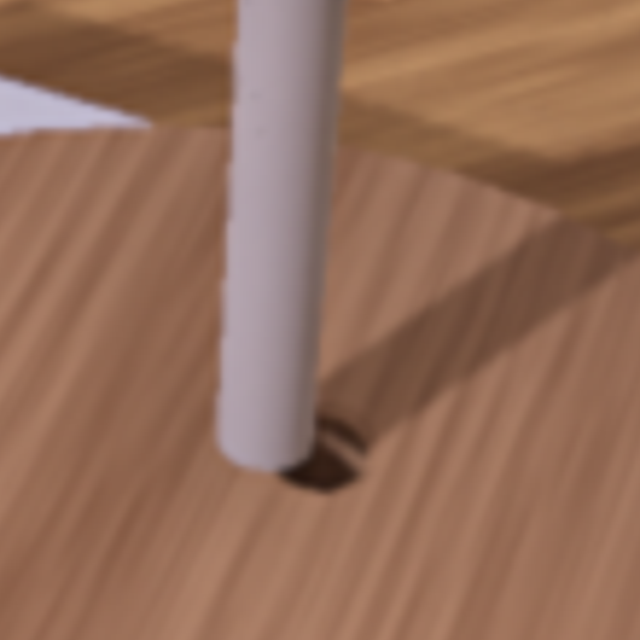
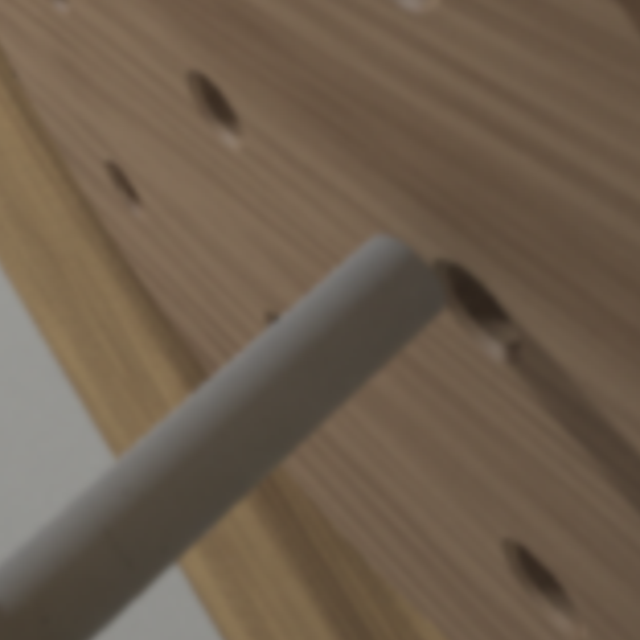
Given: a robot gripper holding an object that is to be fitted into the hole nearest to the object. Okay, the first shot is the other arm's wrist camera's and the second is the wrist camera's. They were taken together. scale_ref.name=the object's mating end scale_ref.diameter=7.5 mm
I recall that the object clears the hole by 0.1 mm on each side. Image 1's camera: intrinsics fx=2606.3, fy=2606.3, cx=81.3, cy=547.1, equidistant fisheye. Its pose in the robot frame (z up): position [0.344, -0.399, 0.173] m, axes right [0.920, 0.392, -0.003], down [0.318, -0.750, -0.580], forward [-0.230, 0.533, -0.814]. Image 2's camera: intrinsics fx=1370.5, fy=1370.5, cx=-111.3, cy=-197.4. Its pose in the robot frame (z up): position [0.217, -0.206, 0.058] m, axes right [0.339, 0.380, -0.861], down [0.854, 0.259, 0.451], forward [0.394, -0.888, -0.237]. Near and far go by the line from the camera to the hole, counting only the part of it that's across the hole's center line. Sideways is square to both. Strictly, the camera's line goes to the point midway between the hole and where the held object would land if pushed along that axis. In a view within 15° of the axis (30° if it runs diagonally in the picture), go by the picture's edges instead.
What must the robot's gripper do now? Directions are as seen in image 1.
Tilt the object's tail end 11° nearer to the camera, pivoting on its tip. Move the object 4.5 mm to the right and 2.3 mm further from the camera. Then slide it straight in.
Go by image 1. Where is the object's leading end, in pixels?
(265, 438)
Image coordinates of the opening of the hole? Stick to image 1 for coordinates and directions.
(320, 446)
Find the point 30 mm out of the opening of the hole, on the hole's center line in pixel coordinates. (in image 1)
(349, 187)
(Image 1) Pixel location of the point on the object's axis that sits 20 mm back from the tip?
(278, 231)
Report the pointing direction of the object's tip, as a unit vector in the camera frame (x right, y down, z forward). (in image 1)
[-0.01, 0.73, 0.68]
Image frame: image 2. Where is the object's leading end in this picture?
(405, 275)
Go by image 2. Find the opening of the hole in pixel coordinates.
(475, 311)
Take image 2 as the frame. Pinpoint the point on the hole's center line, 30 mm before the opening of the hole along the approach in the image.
(174, 524)
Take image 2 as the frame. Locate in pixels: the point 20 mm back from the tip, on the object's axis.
(236, 428)
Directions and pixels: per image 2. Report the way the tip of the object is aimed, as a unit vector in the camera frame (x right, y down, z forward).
[0.80, -0.43, 0.42]
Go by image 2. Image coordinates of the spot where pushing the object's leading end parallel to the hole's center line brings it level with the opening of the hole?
(436, 254)
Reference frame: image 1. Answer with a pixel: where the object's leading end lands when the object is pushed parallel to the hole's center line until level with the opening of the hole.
(262, 463)
